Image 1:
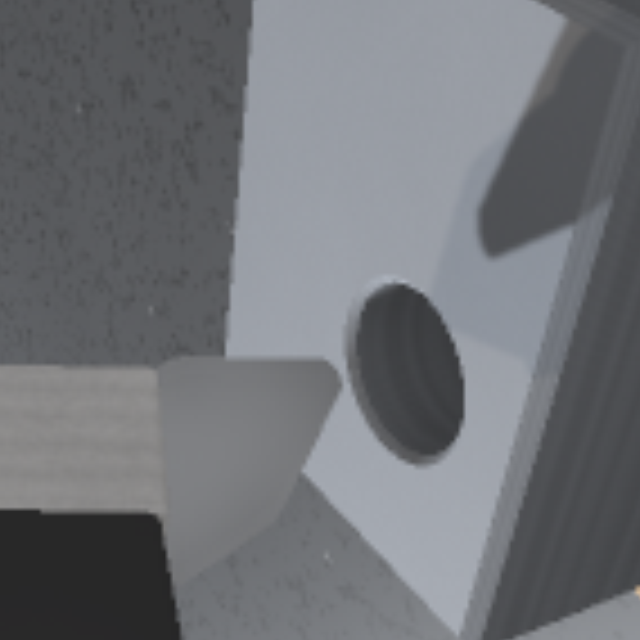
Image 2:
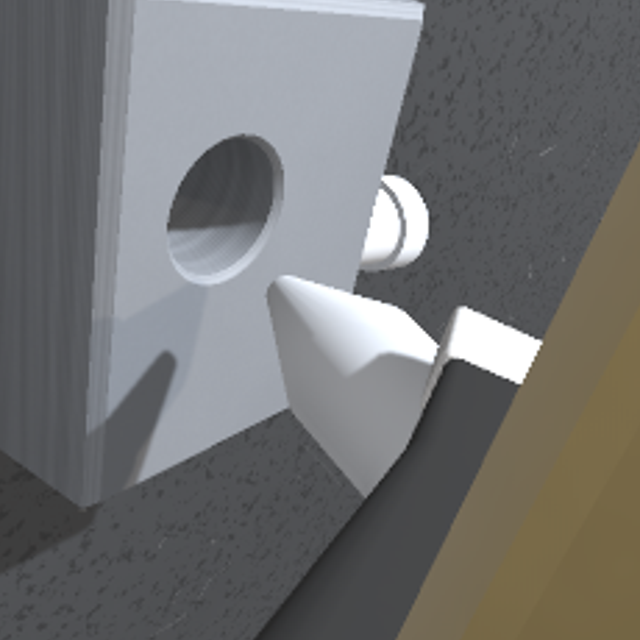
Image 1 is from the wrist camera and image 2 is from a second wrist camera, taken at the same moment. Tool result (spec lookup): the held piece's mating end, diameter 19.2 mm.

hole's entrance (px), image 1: (401,372)
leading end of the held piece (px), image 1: (323,379)
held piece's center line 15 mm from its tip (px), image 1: (227,438)
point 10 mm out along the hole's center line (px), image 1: (325,397)
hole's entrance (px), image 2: (229,213)
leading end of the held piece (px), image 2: (282,290)
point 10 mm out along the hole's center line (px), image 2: (286,248)
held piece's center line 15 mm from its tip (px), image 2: (344,357)
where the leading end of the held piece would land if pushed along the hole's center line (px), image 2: (212,247)
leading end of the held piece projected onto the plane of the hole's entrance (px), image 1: (420,348)

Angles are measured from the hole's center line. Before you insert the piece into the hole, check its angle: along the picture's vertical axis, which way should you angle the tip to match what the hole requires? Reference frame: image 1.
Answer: Down

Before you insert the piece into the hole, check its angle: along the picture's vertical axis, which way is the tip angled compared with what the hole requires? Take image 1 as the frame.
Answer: Up

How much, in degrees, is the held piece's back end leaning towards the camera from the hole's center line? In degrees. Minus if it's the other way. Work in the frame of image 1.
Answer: 15

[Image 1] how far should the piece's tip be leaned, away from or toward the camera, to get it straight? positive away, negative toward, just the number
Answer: -15°

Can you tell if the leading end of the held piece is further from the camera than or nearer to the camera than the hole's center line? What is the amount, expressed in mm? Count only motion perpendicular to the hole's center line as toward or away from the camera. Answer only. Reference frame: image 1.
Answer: nearer, 4.8 mm

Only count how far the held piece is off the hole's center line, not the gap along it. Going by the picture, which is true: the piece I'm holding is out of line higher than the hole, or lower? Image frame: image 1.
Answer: higher

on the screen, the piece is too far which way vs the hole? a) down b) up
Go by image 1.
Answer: b
